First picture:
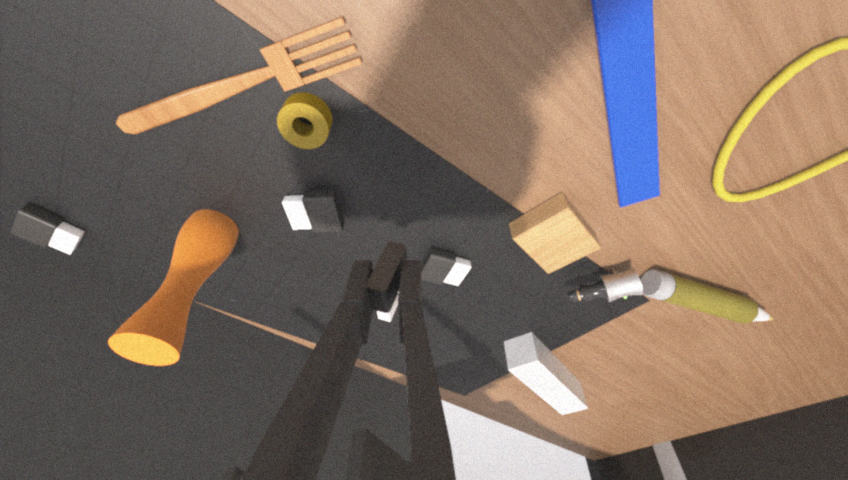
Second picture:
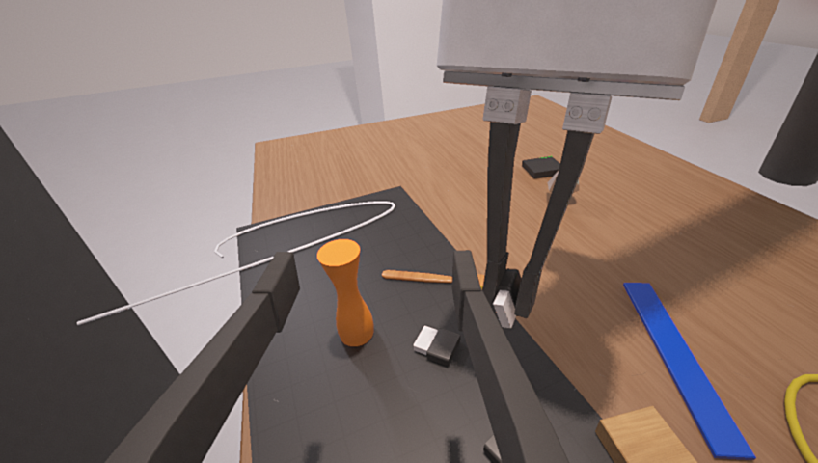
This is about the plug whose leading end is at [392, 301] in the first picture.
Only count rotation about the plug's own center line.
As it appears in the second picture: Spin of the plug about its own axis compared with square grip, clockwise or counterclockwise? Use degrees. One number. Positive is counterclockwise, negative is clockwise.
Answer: 18

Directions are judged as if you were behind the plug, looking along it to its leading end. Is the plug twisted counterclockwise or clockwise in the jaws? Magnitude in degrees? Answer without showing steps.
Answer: 18° clockwise

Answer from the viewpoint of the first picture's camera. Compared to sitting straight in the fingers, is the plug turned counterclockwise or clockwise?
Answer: Clockwise

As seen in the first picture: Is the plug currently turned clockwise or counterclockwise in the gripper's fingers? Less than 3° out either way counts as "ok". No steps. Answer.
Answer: Clockwise
